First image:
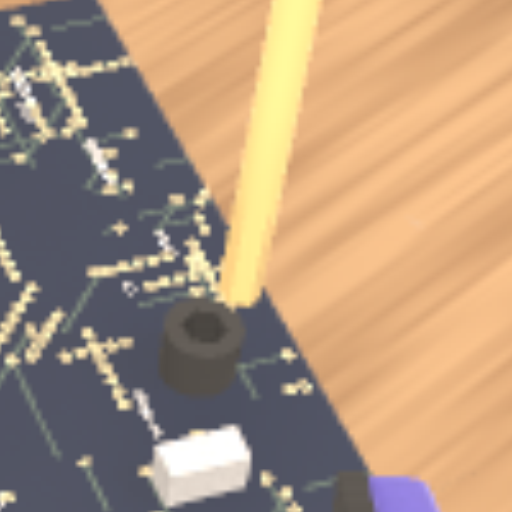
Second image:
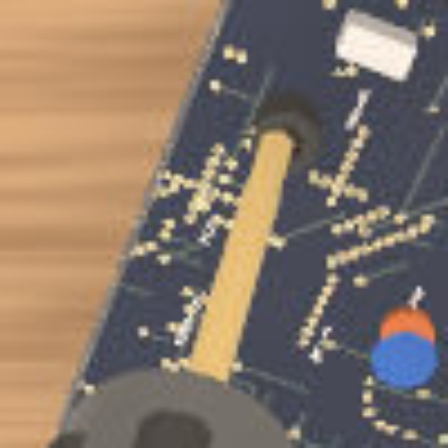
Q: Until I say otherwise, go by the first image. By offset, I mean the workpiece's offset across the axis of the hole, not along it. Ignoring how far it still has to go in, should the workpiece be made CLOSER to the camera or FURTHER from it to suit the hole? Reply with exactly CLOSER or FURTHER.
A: FURTHER

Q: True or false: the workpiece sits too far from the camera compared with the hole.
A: False

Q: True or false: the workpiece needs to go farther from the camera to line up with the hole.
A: True

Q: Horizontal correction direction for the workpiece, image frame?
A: left

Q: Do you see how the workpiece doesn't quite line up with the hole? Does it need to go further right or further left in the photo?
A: It needs to go further left.

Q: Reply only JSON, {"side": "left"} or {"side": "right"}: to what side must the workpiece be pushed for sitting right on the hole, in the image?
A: {"side": "left"}

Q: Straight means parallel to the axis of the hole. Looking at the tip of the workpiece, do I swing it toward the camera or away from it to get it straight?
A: Away
